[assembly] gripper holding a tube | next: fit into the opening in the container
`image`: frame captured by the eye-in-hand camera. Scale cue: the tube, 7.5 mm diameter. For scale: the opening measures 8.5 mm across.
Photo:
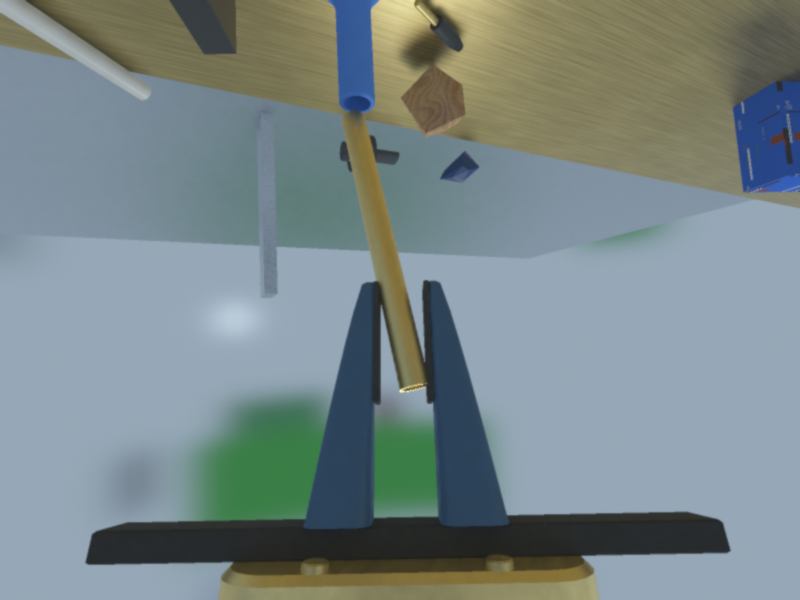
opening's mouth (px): (357, 104)
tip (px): (353, 119)
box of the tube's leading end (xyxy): [341, 110, 364, 129]
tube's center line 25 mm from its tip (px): (367, 182)
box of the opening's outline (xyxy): [343, 95, 370, 111]
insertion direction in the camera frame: [-0.05, -1.00, 0.08]
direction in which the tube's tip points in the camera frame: [-0.21, -0.91, 0.36]
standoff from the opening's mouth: 3.2 mm
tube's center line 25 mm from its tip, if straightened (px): (356, 196)
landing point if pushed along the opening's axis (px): (353, 110)
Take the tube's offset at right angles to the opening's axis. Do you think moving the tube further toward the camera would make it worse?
No
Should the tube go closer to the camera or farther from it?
Closer
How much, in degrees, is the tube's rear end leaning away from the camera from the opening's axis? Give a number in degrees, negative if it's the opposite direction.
-18
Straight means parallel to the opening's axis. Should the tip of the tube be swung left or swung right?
It should be swung right.
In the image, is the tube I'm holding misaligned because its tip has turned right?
No
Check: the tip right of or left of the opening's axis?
left
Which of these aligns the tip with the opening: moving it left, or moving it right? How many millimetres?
1.4 mm right
